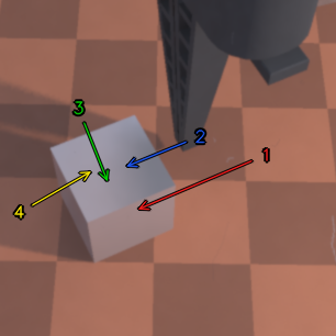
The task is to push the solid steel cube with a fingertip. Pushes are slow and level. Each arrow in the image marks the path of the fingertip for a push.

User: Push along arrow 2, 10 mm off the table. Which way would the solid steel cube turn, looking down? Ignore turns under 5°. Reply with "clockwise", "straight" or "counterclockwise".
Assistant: counterclockwise
